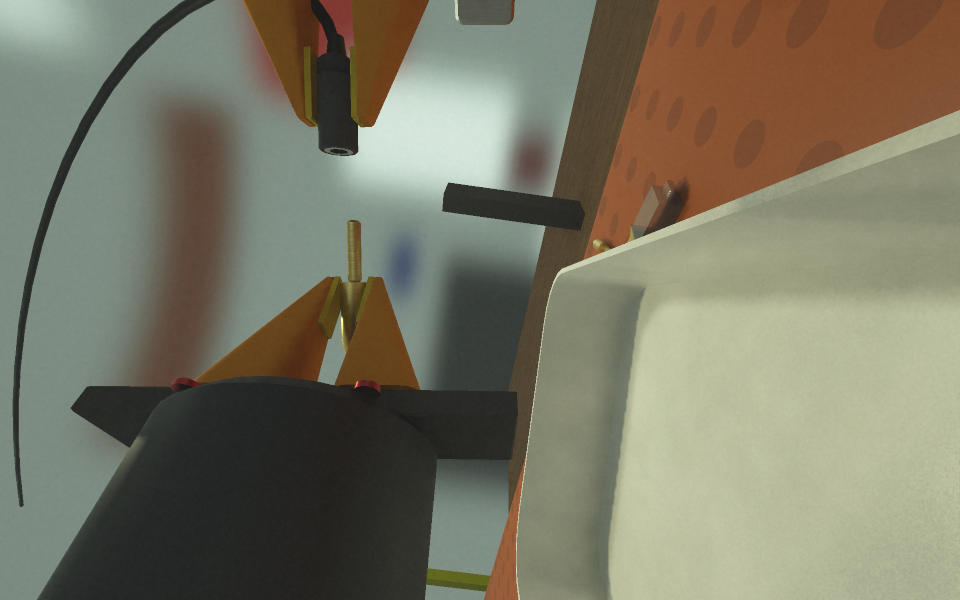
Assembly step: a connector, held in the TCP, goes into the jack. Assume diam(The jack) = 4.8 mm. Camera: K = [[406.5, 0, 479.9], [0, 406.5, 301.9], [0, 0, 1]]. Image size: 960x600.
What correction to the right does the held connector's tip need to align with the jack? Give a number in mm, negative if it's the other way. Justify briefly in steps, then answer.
Leading end at (353, 220), jack at (338, 151)
Gap along the axis ≈ 18.5 mm
Pushed straight in, it lands at (352, 155)
Its miss has a component of 13.4 px to the right
Scale that way ≈ 3.73 px/mm
Offset = 13.4 / 3.73 = 3.6 mm
Answer: -3.6

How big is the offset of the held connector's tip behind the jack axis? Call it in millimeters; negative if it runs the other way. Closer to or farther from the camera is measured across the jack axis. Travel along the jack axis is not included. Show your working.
Leading end at (353, 220), jack at (338, 151)
Gap along the axis ≈ 18.5 mm
Pushed straight in, it lands at (352, 155)
Its miss has a component of 2.9 px away from the viewer
Scale that way ≈ 0.9 px/mm
Offset = 2.9 / 0.9 = 3.2 mm
Answer: 3.2

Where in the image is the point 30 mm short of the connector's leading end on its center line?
(355, 322)

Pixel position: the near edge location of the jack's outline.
(338, 149)

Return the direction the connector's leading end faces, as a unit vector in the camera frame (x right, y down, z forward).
[0.01, -1.00, -0.09]

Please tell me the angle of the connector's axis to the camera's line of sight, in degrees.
84°

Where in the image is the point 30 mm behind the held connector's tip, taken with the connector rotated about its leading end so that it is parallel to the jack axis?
(355, 322)
